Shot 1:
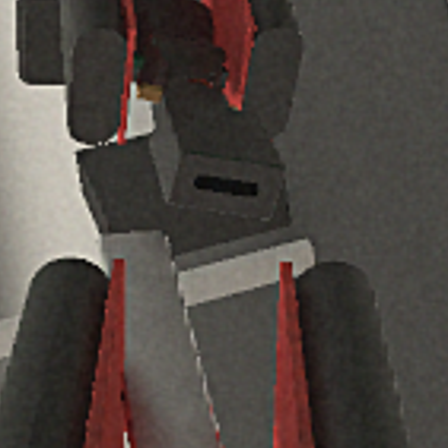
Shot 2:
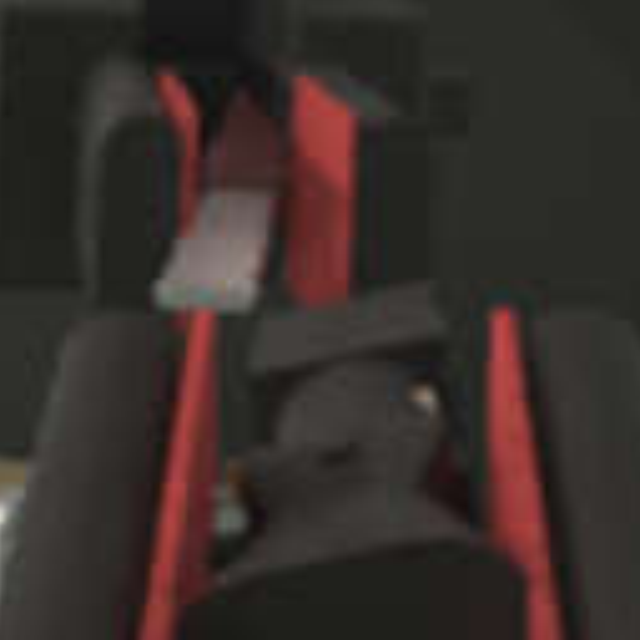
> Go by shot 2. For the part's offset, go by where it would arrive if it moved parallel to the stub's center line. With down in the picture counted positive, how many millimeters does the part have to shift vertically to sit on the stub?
-1.8 mm
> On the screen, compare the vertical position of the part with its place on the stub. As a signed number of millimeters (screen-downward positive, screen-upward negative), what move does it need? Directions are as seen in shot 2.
-1.8 mm
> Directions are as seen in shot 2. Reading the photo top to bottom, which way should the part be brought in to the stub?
Toward the top
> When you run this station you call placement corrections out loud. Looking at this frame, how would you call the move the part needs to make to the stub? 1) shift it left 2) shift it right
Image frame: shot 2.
1
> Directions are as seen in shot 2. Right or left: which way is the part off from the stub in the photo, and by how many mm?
Right, 12.1 mm
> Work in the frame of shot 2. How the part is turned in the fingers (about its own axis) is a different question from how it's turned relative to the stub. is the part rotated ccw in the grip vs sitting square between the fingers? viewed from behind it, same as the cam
yes
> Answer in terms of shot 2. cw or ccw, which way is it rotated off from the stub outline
ccw
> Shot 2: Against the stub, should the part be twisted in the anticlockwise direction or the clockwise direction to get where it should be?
clockwise
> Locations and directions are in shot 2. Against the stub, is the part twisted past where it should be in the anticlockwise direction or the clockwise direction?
anticlockwise
